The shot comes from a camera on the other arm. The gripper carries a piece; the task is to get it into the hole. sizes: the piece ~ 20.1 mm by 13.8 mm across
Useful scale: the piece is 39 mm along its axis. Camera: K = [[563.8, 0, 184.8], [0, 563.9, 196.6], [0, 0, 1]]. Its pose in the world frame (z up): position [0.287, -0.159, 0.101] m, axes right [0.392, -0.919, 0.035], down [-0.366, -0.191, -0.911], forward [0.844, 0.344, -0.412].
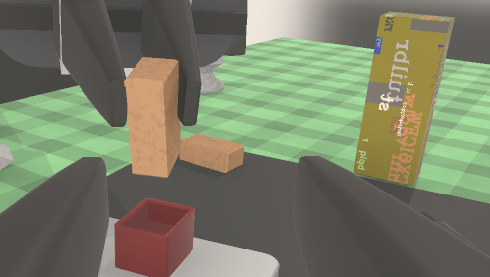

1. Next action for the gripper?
Swing the piece's upper end 4 deg to the right and 11 deg away from the viewer, pivoting on its tip. Twist it 10 deg clockwise, as seen from its upper end. Then slide it straight in.

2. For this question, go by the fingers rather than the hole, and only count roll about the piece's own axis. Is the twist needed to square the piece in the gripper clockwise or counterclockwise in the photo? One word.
counterclockwise

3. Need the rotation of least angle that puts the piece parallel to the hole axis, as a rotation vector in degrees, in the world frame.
[-1, 12, 0]

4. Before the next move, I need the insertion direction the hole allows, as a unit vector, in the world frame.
[0.00, 0.00, -1.00]

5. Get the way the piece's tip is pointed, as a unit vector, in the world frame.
[0.20, 0.02, -0.98]

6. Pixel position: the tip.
(157, 163)

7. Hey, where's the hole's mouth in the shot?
(156, 216)

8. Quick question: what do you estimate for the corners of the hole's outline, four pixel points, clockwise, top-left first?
(120, 224), (149, 200), (189, 209), (163, 234)

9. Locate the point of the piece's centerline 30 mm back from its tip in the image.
(153, 91)

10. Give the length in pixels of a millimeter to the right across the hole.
2.5

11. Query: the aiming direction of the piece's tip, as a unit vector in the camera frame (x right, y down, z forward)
[0.02, 0.81, 0.58]

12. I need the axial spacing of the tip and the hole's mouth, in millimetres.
23.0 mm

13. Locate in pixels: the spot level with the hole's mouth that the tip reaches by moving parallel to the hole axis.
(156, 216)

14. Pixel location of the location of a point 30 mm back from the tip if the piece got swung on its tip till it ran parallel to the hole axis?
(158, 86)
